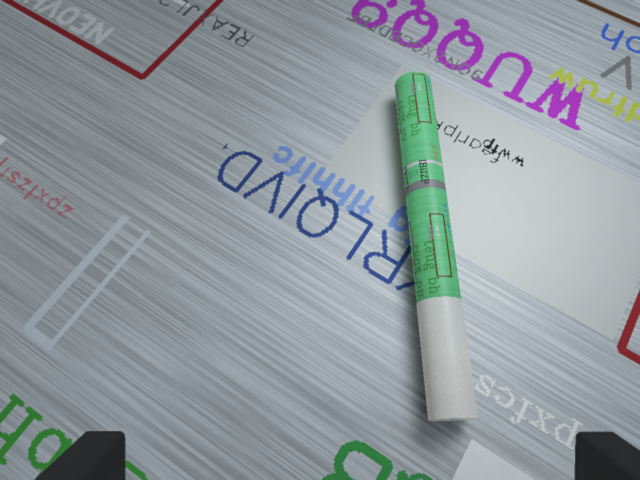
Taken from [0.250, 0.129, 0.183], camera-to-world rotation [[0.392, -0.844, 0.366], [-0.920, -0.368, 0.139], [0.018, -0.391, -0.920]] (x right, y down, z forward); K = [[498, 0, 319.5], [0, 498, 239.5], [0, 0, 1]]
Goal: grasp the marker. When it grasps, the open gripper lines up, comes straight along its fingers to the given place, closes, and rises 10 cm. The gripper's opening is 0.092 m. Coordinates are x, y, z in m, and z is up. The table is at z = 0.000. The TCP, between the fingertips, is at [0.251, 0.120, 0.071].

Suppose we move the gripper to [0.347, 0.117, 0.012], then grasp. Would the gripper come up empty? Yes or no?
No

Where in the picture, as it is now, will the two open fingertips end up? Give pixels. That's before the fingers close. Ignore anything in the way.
[320, 210] and [558, 212]

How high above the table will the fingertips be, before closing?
0.012 m
